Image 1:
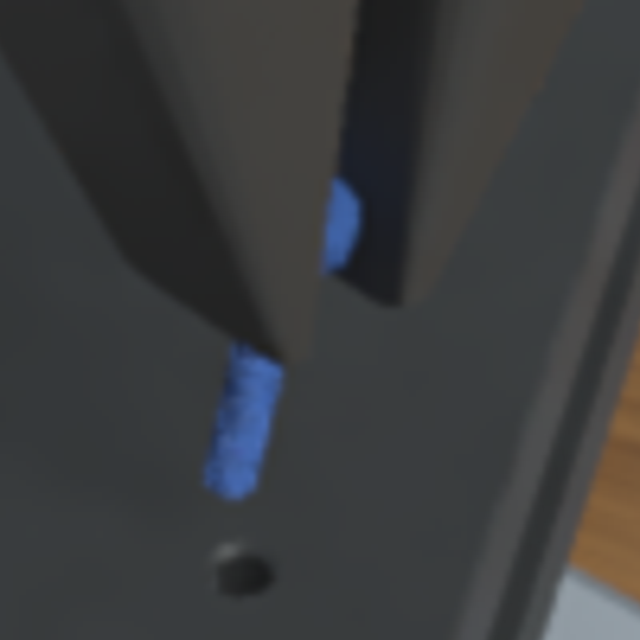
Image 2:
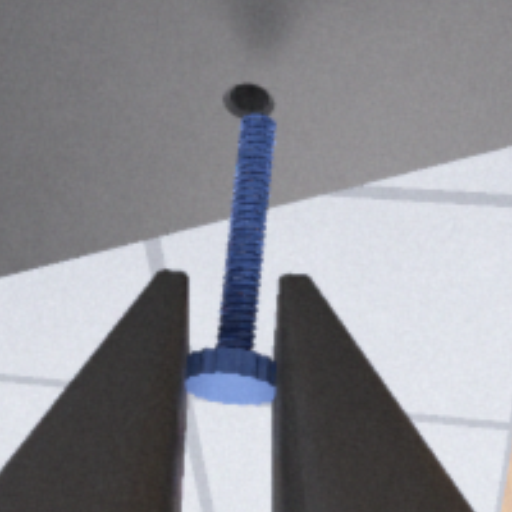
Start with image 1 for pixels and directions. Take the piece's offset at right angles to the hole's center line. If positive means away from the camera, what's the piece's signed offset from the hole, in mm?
+3 mm
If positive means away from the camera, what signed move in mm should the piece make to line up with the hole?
-3 mm
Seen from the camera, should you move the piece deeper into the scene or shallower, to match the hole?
Shallower
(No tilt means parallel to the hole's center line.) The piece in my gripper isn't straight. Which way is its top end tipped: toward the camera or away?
Toward the camera.
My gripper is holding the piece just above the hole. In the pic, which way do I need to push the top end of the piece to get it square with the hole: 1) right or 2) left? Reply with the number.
2
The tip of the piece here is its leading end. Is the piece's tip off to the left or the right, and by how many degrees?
The left, 11°
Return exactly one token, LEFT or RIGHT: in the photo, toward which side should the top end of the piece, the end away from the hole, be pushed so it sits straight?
LEFT
